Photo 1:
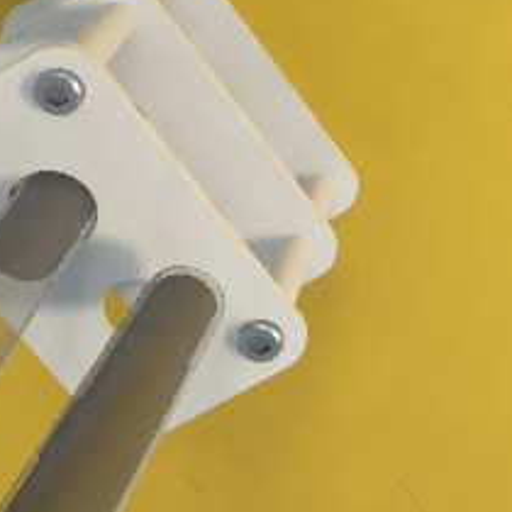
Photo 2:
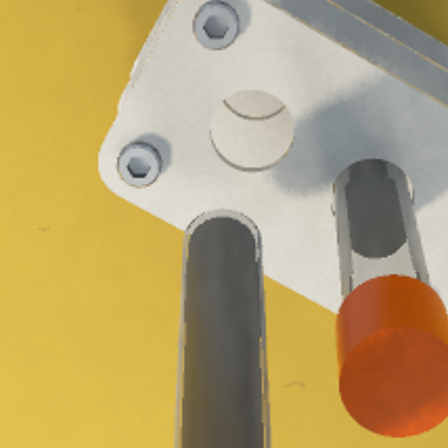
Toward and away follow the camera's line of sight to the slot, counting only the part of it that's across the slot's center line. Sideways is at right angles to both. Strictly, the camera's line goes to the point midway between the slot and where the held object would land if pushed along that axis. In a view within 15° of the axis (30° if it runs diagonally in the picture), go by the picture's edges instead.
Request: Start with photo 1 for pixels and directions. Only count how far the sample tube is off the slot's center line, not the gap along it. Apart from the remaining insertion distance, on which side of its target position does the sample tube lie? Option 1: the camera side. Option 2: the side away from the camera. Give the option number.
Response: 1

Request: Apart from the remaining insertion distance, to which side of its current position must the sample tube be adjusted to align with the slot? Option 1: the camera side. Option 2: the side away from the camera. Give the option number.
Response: 2

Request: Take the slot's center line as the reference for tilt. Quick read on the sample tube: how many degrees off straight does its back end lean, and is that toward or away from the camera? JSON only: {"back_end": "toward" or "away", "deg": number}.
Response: {"back_end": "toward", "deg": 8}

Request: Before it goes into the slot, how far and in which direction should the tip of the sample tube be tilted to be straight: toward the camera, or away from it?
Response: 8° toward the camera

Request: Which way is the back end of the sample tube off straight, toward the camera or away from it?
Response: Toward the camera, by 8°.

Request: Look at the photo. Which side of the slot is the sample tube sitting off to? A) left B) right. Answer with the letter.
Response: B

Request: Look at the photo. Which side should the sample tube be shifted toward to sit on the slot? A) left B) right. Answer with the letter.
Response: A

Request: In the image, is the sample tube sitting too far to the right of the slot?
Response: Yes
